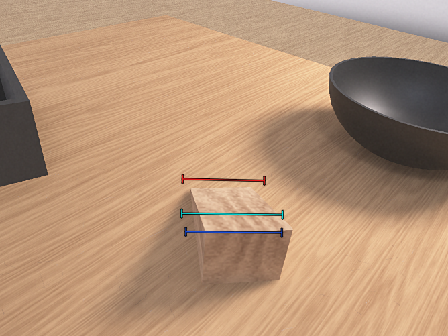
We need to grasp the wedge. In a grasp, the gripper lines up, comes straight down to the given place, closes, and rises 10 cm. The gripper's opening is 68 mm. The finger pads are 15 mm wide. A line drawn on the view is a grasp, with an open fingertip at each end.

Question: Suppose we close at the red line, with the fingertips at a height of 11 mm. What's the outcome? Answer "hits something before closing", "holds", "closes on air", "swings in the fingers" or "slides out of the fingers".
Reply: closes on air
